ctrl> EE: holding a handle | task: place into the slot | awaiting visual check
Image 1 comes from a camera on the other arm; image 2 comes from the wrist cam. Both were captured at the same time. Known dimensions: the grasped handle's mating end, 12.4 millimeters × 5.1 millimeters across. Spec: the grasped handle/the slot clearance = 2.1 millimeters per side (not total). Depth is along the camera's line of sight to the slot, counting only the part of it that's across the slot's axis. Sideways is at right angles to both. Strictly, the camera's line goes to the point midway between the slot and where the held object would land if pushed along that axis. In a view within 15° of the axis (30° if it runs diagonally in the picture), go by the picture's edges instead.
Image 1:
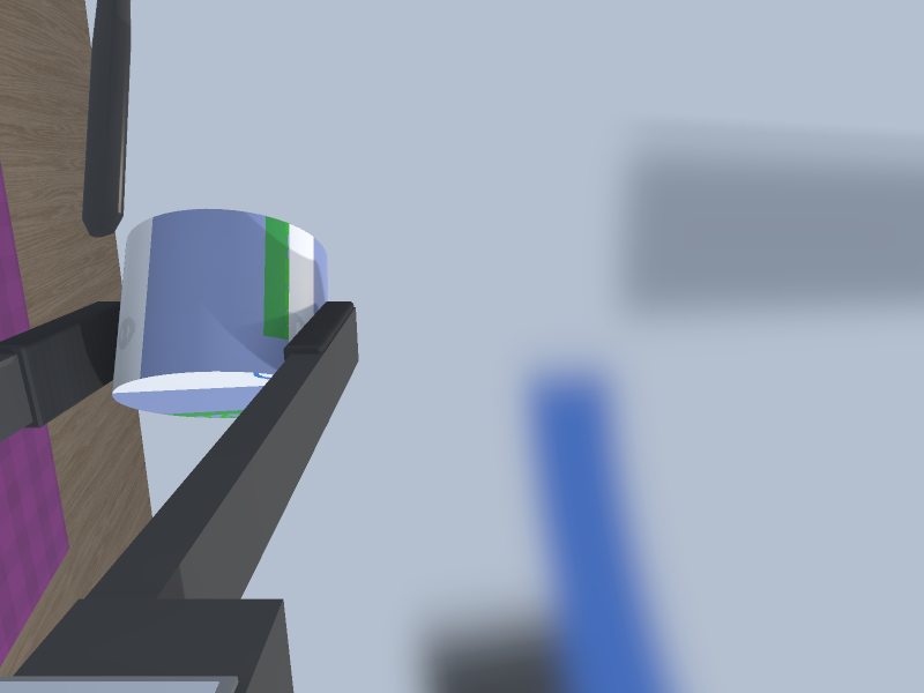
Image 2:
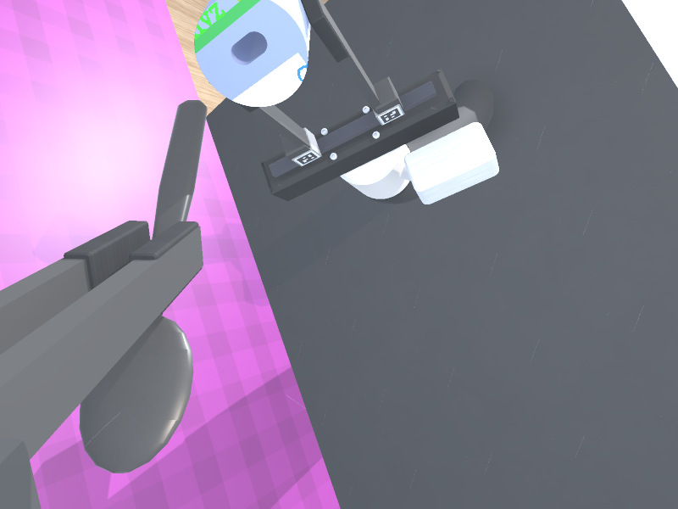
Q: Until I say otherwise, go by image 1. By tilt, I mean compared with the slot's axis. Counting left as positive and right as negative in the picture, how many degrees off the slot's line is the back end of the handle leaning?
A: 2°
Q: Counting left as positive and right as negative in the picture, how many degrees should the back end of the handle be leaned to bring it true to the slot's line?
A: -2°
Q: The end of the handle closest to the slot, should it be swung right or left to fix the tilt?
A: It should be swung left.
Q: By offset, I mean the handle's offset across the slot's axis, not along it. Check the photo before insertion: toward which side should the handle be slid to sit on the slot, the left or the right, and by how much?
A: The right, 31.1 mm
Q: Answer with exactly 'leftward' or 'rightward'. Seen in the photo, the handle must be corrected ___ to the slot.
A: rightward
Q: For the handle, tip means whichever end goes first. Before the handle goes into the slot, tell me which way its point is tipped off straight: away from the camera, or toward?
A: Away
